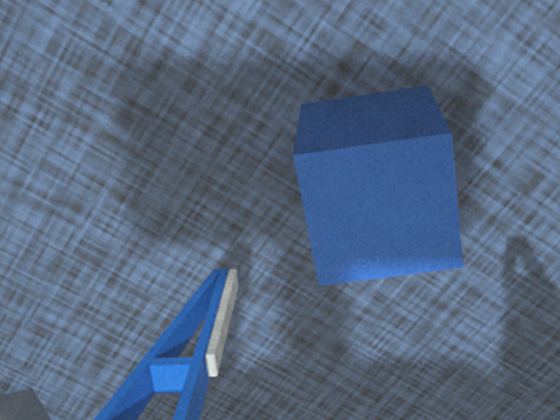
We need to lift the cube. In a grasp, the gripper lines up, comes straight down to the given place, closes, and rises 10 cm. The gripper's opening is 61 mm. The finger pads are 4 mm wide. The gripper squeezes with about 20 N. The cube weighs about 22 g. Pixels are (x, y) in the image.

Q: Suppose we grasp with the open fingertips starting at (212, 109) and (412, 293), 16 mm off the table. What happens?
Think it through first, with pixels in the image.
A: Way in: clear.
The fingers overlap it by 13 mm from their tips.
They only catch its edge, so the first finger pushes it aside.
Answer: A finger catches its edge, and pushes it aside.
